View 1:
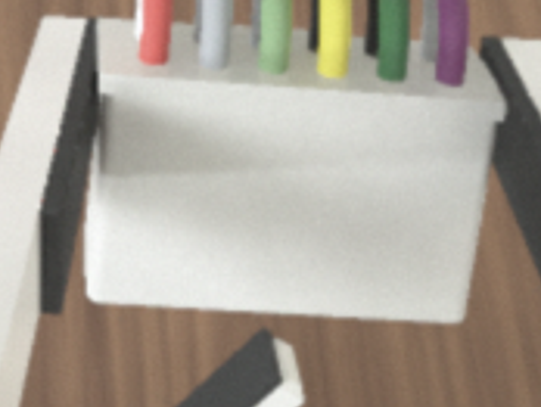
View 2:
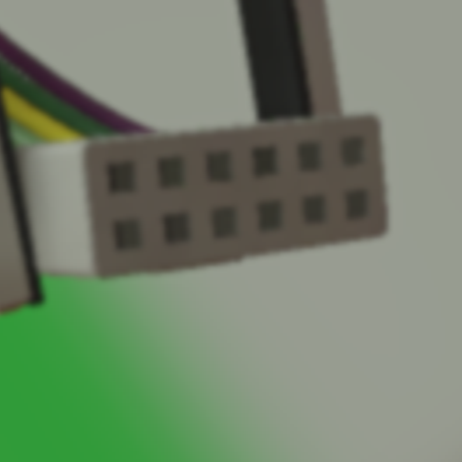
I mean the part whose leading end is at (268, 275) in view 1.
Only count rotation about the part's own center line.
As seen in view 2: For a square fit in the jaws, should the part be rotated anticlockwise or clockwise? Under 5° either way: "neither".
Anticlockwise
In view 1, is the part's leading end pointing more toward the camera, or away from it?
Away
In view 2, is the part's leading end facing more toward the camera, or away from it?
Toward
